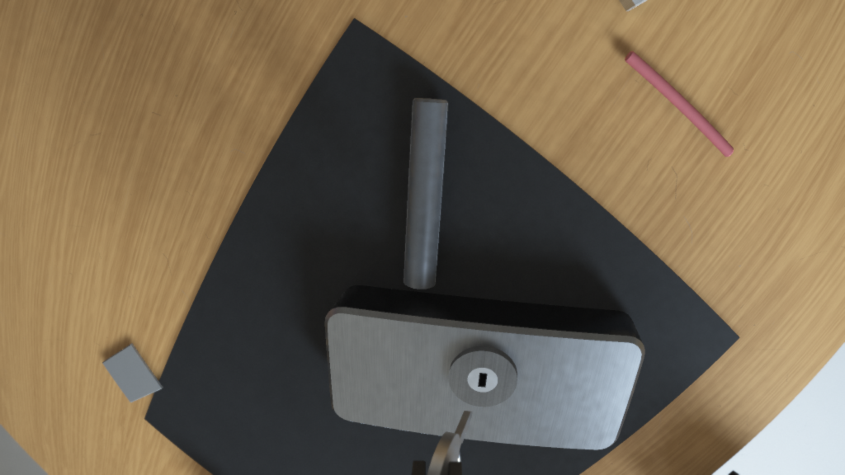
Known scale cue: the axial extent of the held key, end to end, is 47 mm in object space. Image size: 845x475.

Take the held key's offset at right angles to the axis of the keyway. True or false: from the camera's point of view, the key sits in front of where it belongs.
True
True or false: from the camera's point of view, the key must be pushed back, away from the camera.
True
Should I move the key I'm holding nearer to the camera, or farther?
I should move it farther.
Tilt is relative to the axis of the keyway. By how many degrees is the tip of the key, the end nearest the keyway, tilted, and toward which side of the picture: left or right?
8° to the right
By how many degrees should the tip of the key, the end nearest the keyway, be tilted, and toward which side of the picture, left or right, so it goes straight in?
8° to the left
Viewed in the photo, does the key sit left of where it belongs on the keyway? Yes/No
Yes
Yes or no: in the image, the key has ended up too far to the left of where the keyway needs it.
Yes
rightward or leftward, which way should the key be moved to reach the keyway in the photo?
rightward
